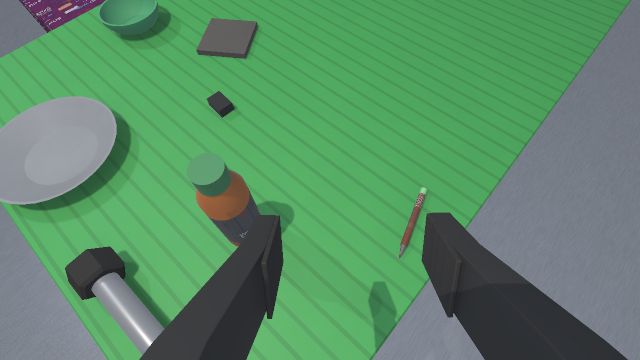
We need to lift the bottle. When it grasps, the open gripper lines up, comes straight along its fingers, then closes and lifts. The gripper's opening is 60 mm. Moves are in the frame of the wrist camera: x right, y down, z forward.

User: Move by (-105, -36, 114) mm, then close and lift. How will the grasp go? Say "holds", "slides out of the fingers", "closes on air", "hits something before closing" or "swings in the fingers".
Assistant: holds
